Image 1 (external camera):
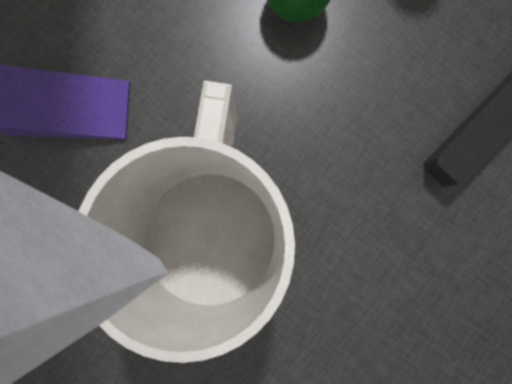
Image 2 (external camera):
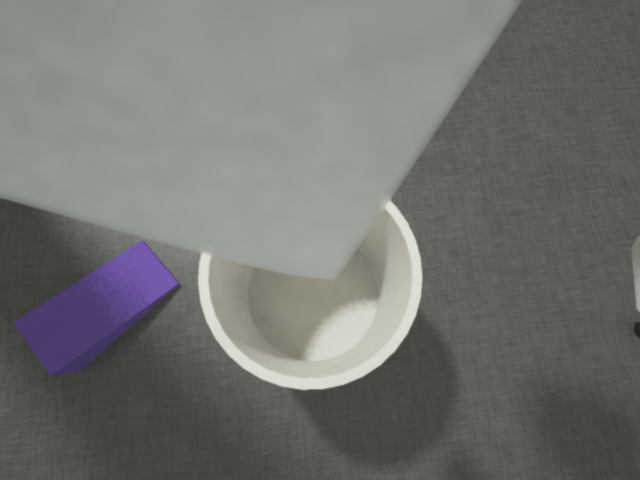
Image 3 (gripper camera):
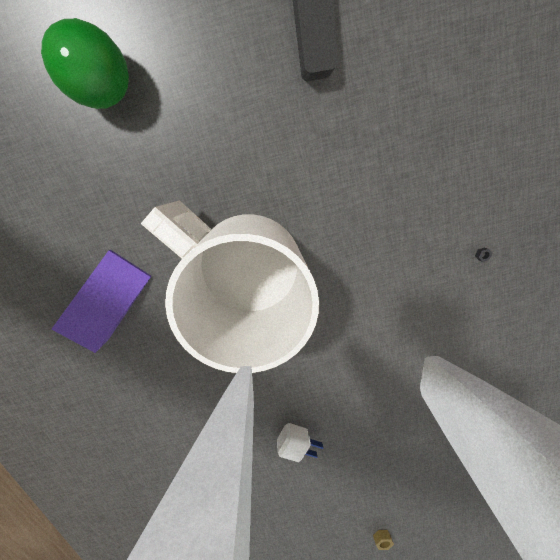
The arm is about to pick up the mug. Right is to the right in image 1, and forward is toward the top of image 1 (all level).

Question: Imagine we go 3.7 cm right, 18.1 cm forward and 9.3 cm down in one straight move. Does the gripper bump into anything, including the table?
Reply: No
